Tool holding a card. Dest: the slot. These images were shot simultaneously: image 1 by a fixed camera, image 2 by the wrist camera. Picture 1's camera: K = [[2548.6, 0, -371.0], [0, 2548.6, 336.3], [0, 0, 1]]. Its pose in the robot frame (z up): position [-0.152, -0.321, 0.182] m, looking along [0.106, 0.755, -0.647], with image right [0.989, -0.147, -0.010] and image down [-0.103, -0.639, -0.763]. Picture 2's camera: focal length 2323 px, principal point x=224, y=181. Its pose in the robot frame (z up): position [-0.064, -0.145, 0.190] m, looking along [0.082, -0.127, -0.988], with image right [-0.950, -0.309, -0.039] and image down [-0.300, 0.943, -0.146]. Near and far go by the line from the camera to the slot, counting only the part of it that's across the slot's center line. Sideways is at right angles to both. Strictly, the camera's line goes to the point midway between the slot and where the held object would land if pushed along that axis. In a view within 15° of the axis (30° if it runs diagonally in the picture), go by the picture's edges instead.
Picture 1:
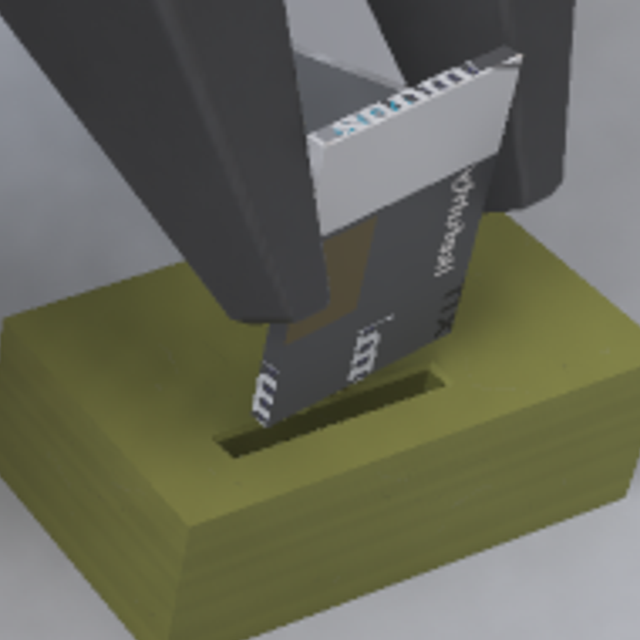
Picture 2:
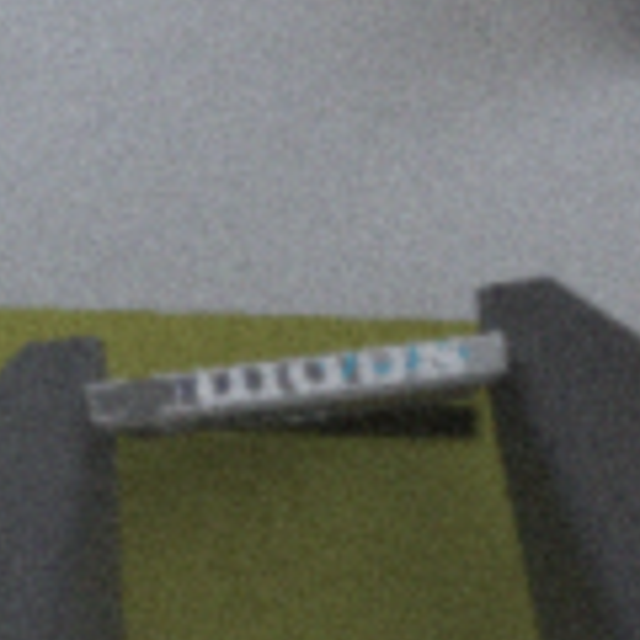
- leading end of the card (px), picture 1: x=352, y=374
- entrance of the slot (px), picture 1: x=334, y=409
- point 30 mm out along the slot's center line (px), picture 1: x=392, y=153
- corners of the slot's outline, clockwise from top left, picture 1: x=218, y=438, x=430, y=365, x=447, y=381, x=234, y=455
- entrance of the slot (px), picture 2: x=309, y=417
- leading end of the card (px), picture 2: x=299, y=405
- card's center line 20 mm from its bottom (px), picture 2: x=297, y=389
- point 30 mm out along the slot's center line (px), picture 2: x=308, y=394
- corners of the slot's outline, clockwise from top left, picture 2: x=142, y=394, x=478, y=404, x=477, y=440, x=141, y=430
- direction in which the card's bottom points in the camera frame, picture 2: [0.04, 0.15, 0.99]
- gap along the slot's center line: 4.6 mm
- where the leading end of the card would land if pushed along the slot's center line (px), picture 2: x=300, y=408
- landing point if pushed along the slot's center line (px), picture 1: x=344, y=411
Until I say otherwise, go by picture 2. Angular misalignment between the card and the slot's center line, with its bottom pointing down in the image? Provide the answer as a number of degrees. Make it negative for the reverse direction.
0
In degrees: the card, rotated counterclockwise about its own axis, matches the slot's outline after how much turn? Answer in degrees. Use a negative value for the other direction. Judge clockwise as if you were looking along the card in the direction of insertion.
-9
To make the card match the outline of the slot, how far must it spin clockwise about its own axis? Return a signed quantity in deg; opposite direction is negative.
9
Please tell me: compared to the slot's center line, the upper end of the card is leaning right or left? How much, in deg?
0 degrees
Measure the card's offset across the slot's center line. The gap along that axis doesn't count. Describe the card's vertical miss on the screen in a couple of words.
Too far up
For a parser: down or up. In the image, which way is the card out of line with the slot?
up
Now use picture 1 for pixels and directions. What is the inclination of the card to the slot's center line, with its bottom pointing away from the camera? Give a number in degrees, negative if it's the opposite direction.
0
